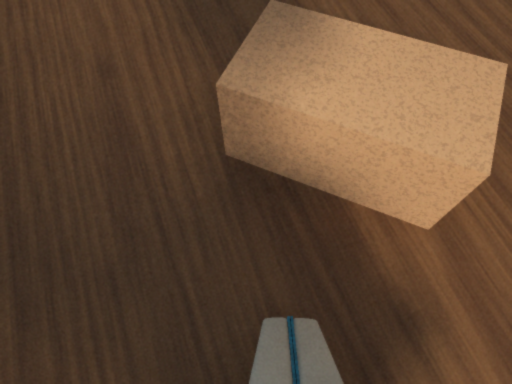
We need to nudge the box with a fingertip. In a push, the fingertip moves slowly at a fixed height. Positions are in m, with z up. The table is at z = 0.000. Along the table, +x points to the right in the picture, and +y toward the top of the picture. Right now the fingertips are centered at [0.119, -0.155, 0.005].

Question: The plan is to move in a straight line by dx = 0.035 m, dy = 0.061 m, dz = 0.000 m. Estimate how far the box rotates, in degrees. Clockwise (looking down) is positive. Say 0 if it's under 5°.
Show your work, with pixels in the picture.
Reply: The push goes from [289, 326] to [370, 165].
In the picture, it goes mostly up.
The center of mass is at [349, 114]. Projected to the push's height, it's at [341, 139].
The push's line passes right of the center of mass.
Pushing up, right of the center of mass, turns it counterclockwise.
Answer: -20
